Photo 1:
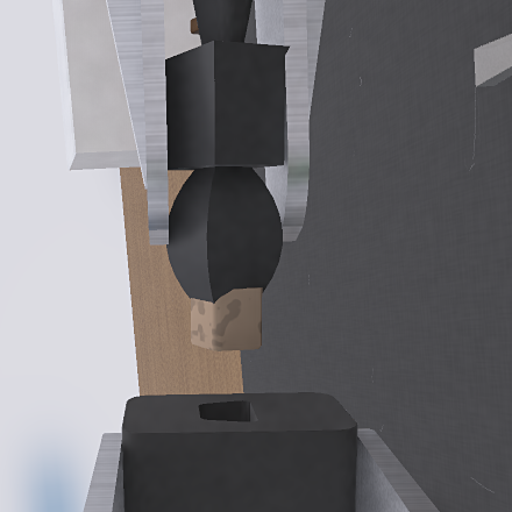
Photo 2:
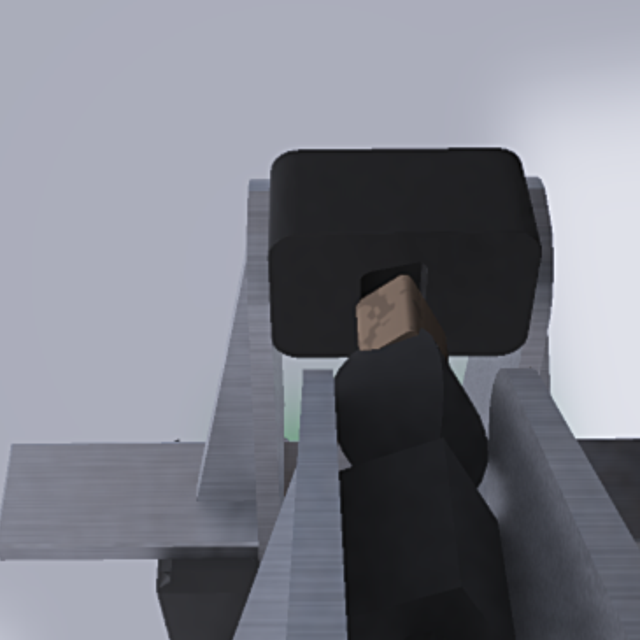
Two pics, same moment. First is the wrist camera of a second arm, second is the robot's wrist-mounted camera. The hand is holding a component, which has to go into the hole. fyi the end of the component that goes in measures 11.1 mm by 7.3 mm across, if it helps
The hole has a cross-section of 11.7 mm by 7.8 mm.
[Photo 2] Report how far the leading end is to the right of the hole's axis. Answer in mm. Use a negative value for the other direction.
0.5

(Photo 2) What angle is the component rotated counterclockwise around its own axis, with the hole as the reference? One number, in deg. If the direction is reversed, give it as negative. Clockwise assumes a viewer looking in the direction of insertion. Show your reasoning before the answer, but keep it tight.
Across its leading end, its midline runs from [370, 324] to [427, 304]
Matched to the hole, that would run from [367, 315] to [429, 314]
So it's rolled about 26° counterclockwise
Final answer: 26

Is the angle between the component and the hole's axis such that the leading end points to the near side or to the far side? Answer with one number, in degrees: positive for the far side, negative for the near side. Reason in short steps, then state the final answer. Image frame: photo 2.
If it were straight, the component would be seen about 45° from end-on
It's seen about 45° from end-on
Its tail end leans 45 - 45 = 0°
Final answer: 0

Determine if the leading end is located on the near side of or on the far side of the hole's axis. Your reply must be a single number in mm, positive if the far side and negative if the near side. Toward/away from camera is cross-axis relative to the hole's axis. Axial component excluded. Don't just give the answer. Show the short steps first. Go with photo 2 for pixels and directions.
Photo 2: leading end at [398, 314], hole at [392, 298]
Photo 1: leading end at [222, 345], hole at [226, 411]
Let g be the gap along the axis, d the offset away from photo 2's camera, and s the offset to the right in photo 2
s ≈ 0.5 mm
In photo 2 it looks 1.8 mm out along the axis: 0.7 g + 0.72 d = 1.8
In photo 1 it looks 9.8 mm out along the axis: 0.96 g - 0.26 d + 0.05 s = 9.8
Solving: g = 8.6 mm, d = -5.9 mm
Final answer: -5.9
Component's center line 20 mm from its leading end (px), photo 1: [222, 208]
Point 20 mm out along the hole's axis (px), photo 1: [226, 271]
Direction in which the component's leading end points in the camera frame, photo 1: [0.02, 0.98, 0.19]
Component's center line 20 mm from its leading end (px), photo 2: [412, 456]
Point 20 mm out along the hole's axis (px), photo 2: [403, 428]
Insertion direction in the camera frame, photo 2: [0.00, -0.68, 0.74]
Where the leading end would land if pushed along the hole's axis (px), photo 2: [393, 262]
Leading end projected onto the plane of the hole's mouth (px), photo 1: [222, 400]
